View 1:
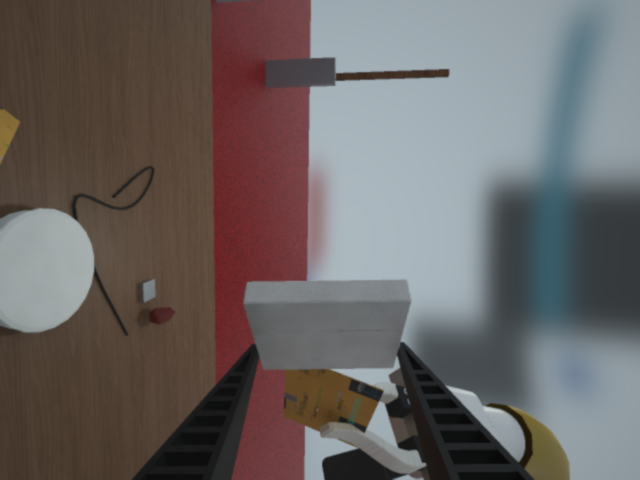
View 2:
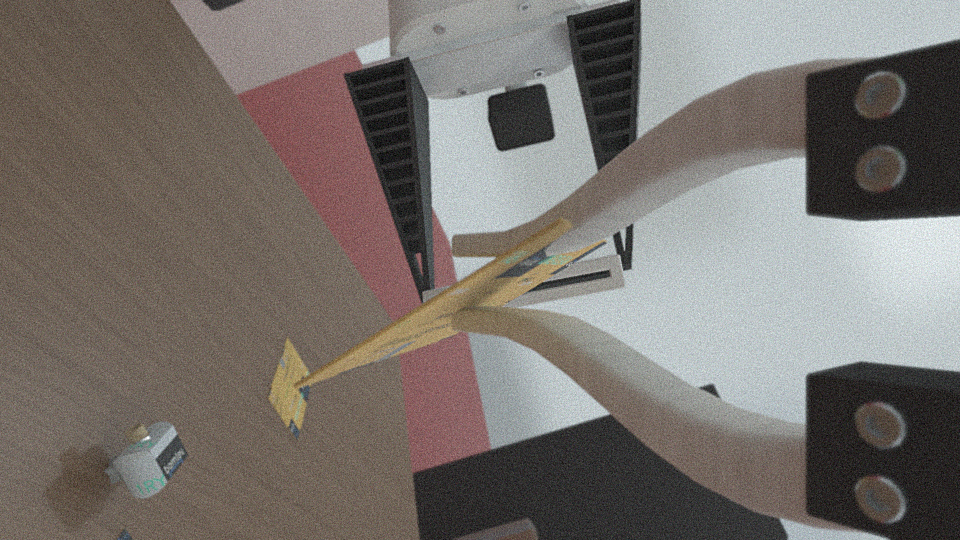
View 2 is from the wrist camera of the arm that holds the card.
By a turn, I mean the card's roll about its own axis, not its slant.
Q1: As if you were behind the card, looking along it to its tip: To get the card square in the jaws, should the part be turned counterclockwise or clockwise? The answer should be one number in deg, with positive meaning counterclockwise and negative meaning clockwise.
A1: -31.0

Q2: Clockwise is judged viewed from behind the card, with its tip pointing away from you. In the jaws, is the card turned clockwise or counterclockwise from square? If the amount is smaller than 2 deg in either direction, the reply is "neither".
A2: Counterclockwise

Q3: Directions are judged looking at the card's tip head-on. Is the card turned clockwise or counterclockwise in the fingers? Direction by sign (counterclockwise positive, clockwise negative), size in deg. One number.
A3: -31.0
